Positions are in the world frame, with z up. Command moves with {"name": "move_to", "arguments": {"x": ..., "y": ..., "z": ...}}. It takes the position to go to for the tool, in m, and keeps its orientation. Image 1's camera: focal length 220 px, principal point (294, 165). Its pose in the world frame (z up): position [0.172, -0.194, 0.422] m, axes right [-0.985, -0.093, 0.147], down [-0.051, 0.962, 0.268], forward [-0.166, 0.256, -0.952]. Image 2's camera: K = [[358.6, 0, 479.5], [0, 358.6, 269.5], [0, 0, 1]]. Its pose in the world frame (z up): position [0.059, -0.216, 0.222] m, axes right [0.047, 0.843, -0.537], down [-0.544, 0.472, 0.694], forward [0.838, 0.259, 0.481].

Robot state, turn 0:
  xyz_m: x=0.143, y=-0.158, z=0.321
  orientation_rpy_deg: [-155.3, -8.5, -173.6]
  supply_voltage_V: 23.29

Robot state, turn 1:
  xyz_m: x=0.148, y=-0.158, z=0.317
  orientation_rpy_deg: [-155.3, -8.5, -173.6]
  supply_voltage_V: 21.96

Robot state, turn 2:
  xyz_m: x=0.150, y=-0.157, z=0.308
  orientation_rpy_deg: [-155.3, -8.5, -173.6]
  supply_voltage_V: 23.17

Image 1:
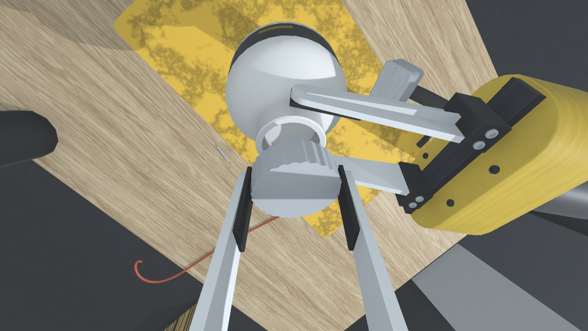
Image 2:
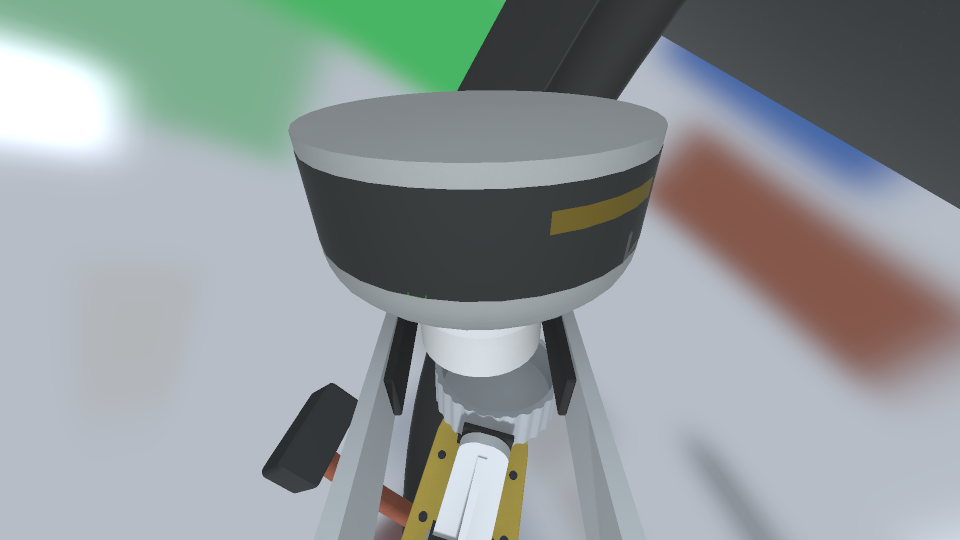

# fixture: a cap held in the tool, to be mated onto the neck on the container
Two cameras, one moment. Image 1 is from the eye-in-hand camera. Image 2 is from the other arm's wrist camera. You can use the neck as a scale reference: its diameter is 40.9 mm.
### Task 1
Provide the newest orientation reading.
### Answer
[-155.3, -8.5, -173.6]
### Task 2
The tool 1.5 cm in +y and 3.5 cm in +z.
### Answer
{"name": "move_to", "arguments": {"x": 0.150, "y": -0.142, "z": 0.343}}
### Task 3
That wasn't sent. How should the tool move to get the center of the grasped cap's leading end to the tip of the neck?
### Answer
{"name": "move_to", "arguments": {"x": 0.151, "y": -0.170, "z": 0.300}}
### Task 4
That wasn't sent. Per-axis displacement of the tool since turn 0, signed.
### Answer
x=0.007, y=0.001, z=-0.013
